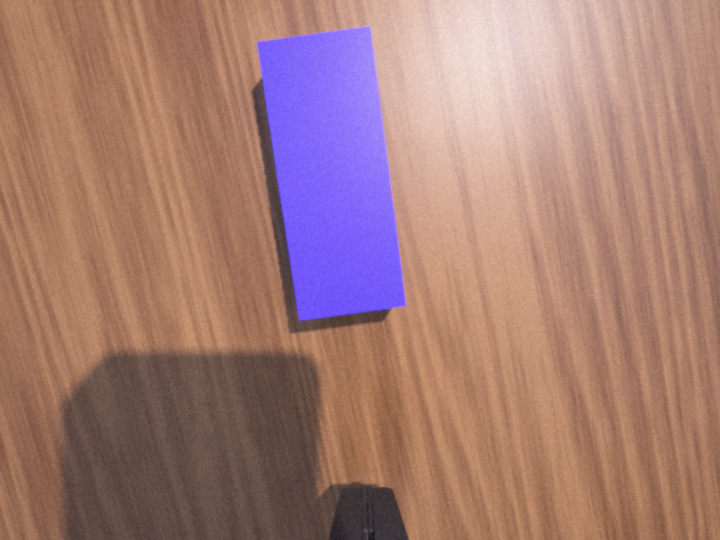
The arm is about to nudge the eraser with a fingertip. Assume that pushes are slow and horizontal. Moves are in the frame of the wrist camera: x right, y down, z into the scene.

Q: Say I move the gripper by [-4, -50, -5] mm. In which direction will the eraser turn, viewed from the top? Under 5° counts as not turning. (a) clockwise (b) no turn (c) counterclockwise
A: b

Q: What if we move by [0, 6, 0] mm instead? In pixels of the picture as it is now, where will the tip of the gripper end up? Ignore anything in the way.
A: [366, 522]
